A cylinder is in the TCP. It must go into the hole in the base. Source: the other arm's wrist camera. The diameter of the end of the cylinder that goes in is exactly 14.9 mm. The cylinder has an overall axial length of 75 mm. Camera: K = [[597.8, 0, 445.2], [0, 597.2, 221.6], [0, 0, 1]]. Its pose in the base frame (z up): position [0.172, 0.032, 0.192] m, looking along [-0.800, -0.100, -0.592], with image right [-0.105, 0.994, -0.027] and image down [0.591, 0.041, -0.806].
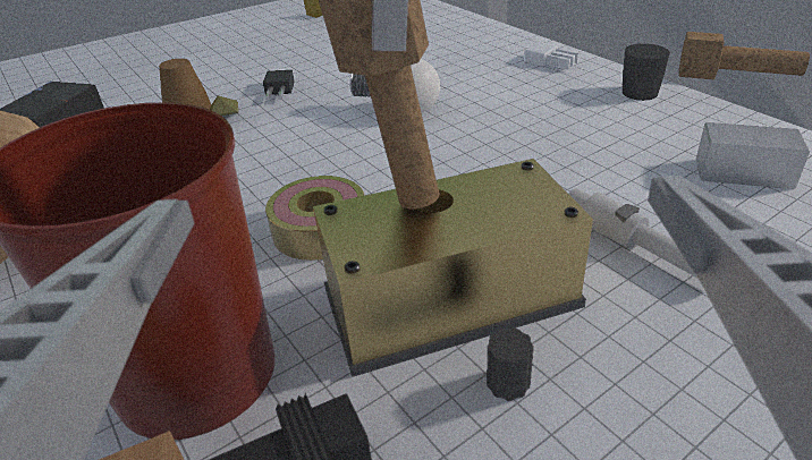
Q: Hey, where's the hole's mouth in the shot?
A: (432, 200)

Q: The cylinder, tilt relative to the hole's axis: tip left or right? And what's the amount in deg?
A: Right, 9°

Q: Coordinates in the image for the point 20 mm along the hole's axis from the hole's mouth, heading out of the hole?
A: (430, 153)

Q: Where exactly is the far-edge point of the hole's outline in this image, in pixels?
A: (431, 189)

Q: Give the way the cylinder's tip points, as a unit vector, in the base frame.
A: [0.03, 0.16, -0.99]

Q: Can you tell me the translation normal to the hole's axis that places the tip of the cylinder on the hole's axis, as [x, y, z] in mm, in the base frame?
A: [-1.2, 4.7, 0.0]

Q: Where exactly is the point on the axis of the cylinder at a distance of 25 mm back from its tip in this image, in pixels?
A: (403, 135)

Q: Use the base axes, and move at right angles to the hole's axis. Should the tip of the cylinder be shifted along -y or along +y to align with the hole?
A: +y

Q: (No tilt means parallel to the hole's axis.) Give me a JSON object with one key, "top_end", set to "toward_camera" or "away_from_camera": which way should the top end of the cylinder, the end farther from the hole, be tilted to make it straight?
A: {"top_end": "toward_camera"}

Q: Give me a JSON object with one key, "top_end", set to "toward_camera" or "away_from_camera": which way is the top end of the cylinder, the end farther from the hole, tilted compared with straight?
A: {"top_end": "away_from_camera"}

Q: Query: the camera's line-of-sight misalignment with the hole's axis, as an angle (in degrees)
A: 56°

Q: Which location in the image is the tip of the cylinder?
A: (419, 197)

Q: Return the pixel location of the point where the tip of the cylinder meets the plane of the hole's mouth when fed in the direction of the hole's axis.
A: (419, 202)

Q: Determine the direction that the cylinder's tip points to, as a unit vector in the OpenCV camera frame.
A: [0.18, 0.82, 0.54]
